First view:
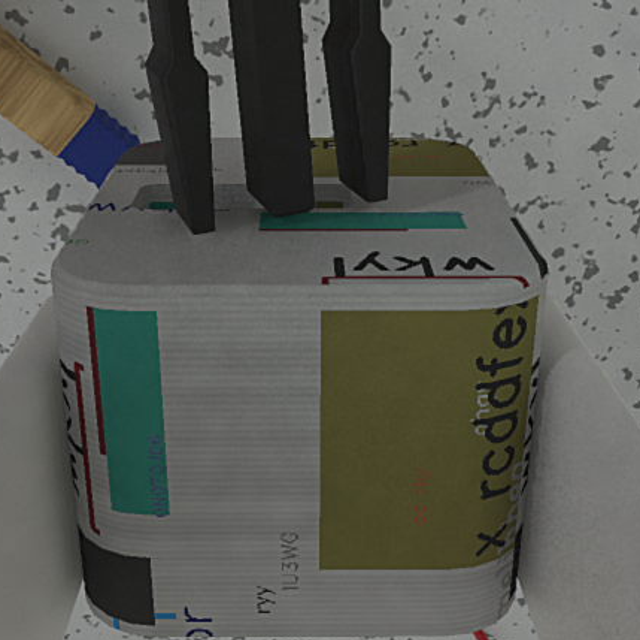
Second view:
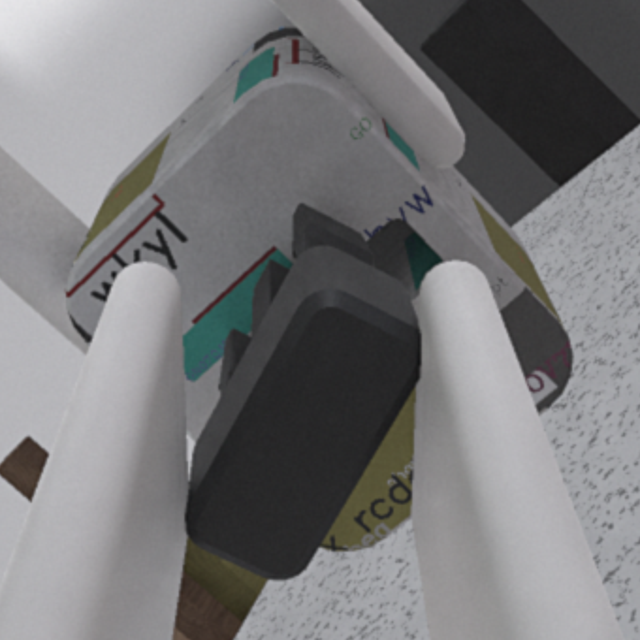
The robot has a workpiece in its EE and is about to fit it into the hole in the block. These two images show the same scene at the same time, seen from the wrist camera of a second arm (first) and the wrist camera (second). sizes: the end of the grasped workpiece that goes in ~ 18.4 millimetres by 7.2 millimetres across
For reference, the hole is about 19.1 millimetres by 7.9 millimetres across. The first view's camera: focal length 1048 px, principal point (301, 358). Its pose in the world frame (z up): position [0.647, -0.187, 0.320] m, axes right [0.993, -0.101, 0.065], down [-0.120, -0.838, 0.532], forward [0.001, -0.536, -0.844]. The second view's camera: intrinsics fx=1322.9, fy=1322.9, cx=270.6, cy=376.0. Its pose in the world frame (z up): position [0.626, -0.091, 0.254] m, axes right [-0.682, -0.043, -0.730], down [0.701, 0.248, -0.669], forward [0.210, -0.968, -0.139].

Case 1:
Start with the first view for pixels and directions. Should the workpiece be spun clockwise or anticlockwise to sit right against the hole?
clockwise
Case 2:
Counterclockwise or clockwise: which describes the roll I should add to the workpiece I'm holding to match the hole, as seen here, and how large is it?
Clockwise, 18°.
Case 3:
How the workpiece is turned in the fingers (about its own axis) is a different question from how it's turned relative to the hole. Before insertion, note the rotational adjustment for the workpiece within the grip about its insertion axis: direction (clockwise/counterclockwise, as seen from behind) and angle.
Counterclockwise, 28°
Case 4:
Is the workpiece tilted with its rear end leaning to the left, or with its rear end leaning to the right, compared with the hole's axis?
left
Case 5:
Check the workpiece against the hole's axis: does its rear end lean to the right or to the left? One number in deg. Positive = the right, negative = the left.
-4
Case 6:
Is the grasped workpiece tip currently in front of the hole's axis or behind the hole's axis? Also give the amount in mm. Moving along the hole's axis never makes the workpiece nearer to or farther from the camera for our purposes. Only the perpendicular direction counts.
in front, 5.7 mm
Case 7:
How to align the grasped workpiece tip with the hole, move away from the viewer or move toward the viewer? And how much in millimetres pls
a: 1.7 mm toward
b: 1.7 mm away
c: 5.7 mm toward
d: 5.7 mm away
d
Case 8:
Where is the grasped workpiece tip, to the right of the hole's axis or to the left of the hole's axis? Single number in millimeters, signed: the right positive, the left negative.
3.1
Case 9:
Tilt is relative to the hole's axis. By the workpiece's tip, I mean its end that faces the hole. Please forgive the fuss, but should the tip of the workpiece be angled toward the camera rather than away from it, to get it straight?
Yes
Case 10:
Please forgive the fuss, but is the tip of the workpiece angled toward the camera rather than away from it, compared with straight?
No
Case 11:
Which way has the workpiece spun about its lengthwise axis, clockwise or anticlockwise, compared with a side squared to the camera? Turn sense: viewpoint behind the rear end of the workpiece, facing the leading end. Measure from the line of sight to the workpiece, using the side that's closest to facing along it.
anticlockwise
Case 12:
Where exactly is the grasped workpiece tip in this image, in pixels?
(280, 204)
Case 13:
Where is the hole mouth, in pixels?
(243, 195)
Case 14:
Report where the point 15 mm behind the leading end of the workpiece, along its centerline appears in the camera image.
(264, 16)
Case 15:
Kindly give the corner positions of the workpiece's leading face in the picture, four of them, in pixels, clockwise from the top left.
(174, 208), (357, 176), (389, 199), (193, 235)
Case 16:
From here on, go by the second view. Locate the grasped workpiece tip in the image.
(292, 289)
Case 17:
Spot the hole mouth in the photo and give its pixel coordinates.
(354, 302)
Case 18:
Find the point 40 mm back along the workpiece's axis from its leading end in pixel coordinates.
(303, 438)
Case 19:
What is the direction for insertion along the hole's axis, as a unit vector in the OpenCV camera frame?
[0.02, -0.41, 0.91]
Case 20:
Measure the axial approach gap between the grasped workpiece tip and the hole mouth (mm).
0.9 mm
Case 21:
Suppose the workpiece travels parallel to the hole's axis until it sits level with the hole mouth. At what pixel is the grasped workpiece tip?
(292, 286)
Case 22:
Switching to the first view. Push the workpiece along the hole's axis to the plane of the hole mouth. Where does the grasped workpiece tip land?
(280, 214)
